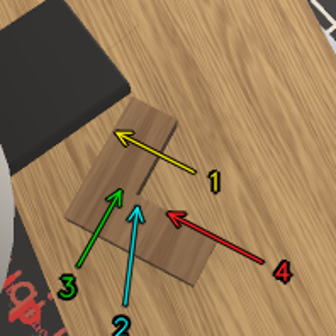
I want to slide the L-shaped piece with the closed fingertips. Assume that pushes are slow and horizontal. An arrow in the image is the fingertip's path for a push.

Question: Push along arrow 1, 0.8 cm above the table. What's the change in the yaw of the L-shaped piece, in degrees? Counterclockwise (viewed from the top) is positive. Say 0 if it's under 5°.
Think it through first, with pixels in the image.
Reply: The push goes from (194, 172) to (116, 132).
In the image, it goes mostly left.
The center of mass is at (138, 197).
The push's line passes above the center of mass.
Pushing left, above the center of mass, turns it counterclockwise.
Answer: 41
